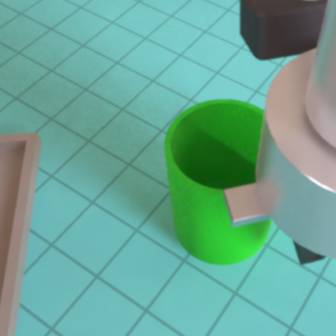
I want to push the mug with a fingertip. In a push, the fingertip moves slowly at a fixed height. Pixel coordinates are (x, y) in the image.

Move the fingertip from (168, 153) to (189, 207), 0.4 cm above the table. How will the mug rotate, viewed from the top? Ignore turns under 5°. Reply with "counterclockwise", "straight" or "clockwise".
counterclockwise
